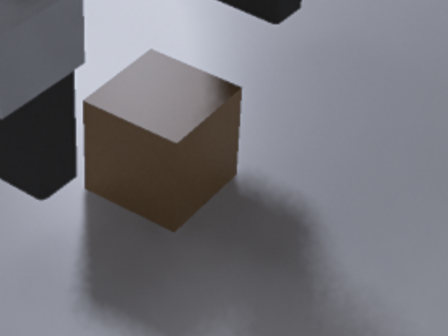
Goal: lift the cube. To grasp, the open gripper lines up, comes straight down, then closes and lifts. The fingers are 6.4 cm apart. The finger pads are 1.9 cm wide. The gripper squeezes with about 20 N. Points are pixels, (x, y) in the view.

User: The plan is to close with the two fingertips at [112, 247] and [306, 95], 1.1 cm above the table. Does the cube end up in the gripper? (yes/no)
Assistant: yes
